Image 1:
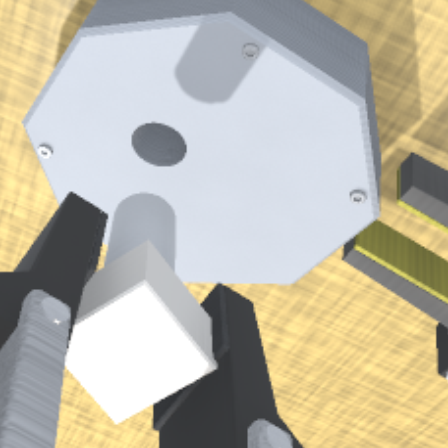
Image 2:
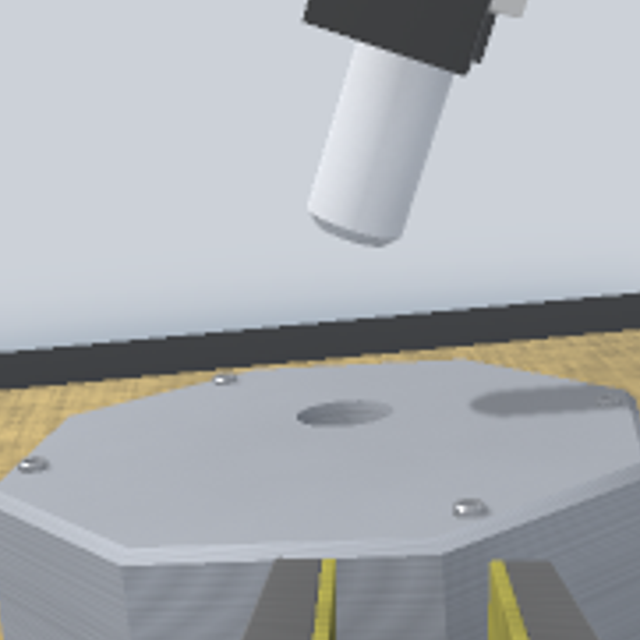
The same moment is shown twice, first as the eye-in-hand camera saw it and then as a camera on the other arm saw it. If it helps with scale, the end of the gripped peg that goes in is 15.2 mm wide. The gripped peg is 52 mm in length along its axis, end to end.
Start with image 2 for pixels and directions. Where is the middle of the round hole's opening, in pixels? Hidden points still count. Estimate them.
(345, 413)
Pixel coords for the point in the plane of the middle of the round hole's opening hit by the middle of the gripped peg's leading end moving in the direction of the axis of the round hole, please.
(364, 416)
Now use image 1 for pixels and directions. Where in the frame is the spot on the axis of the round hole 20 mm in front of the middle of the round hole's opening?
(139, 194)
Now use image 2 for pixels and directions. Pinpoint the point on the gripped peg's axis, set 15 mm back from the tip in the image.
(380, 139)
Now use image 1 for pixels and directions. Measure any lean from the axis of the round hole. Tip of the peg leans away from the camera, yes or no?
Yes
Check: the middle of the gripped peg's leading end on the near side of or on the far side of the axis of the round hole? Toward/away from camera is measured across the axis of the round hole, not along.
Near side
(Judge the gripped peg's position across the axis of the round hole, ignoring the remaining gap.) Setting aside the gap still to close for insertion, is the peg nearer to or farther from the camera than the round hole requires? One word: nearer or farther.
nearer
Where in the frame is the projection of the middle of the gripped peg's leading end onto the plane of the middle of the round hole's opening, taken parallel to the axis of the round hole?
(172, 142)
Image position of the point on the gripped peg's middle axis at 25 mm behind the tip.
(139, 272)
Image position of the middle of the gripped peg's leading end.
(145, 217)
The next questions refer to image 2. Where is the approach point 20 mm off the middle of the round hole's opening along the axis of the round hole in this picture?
(335, 291)
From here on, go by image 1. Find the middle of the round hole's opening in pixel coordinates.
(158, 145)
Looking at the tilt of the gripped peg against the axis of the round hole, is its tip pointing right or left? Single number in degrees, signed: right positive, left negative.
-6
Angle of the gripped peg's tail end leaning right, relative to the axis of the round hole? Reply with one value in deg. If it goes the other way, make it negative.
6
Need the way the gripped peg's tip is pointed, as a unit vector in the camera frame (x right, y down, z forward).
[0.02, -0.32, 0.95]
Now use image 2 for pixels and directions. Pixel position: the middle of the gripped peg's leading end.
(350, 234)
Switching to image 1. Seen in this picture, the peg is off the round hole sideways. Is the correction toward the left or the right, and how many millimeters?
Toward the left, 3 mm
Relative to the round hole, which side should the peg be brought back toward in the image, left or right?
Left
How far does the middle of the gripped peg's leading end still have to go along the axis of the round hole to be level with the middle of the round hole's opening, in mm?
29 mm
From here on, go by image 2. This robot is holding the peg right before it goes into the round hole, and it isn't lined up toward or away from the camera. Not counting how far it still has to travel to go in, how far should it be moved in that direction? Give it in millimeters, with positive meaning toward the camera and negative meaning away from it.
-3 mm
